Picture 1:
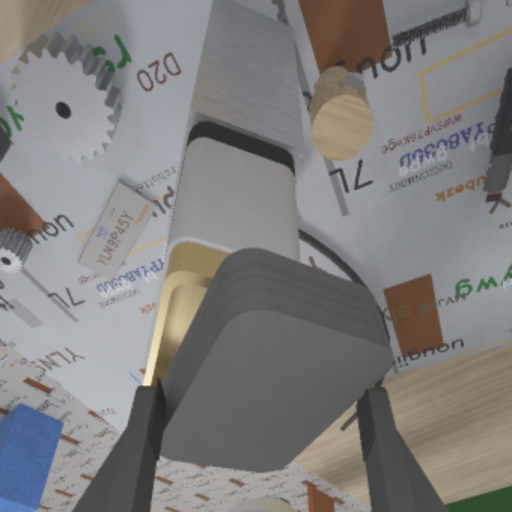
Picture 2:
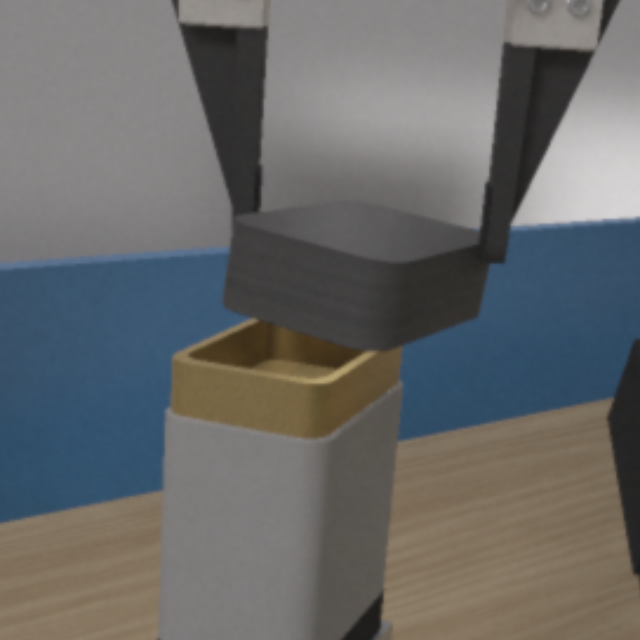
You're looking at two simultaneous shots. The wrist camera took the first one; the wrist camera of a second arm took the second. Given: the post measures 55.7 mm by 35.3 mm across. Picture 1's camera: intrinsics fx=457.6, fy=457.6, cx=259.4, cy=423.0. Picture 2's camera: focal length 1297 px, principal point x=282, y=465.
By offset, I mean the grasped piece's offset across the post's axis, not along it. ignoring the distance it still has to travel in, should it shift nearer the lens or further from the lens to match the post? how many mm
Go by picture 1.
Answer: further from the lens, 10.3 mm
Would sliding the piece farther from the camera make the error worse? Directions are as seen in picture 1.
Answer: No
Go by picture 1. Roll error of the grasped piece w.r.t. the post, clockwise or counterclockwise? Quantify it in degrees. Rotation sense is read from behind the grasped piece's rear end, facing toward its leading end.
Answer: Clockwise, 8 degrees
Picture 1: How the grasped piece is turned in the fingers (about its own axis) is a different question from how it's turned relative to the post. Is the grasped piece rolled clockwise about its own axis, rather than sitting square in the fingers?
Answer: Yes
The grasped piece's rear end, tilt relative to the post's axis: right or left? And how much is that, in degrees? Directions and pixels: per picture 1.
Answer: Right, 6 degrees
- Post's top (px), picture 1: x=212, y=358
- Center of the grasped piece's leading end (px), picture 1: x=256, y=354
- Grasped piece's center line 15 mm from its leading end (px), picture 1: x=261, y=400
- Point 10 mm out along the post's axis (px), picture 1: x=210, y=385
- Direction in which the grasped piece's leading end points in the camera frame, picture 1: [-0.09, -0.84, 0.54]
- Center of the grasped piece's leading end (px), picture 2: x=356, y=309
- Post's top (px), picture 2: x=294, y=344
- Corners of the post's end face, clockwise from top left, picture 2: x=163, y=359, x=269, y=310, x=409, y=331, x=324, y=386
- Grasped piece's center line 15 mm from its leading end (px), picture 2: x=368, y=243
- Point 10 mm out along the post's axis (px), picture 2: x=297, y=299
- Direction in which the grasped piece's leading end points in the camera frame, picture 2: [-0.16, 0.92, 0.36]
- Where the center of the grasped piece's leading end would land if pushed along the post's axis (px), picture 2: x=353, y=339
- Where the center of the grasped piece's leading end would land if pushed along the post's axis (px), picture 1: x=256, y=336
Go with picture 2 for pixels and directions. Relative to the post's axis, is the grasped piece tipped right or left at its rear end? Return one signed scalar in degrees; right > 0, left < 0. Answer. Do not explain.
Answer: 6
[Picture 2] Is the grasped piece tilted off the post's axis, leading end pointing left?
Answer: Yes
